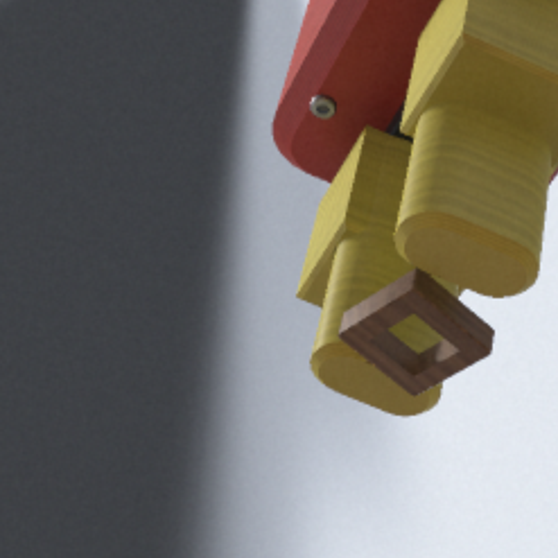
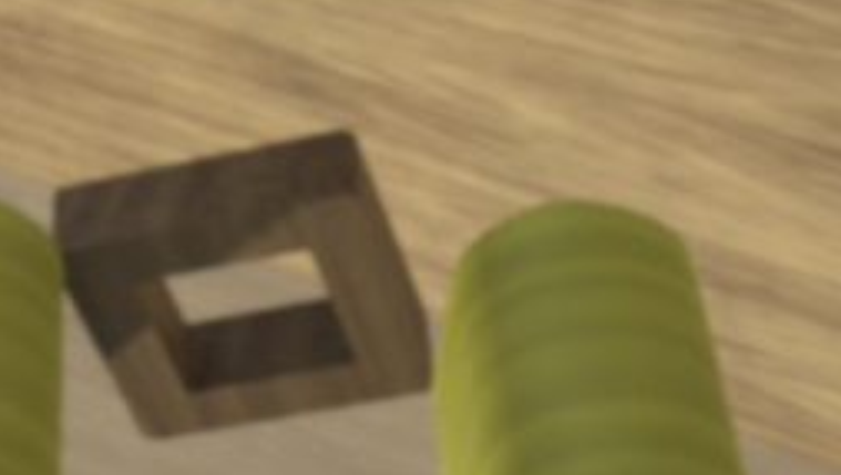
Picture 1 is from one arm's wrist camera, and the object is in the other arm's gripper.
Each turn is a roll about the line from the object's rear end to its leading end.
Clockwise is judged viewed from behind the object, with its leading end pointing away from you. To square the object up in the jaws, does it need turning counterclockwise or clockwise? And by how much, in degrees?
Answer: 20 deg clockwise
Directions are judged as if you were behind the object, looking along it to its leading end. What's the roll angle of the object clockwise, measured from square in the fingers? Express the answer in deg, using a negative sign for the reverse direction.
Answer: -20
